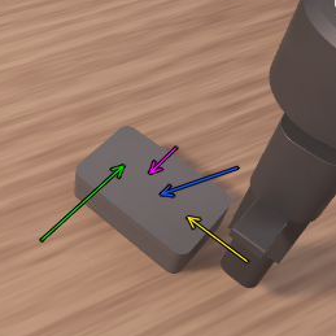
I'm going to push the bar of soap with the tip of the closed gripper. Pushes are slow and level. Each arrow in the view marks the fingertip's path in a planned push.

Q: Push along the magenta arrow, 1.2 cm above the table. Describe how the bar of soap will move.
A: It slides, and turns counterclockwise by about 10° (seen from above).
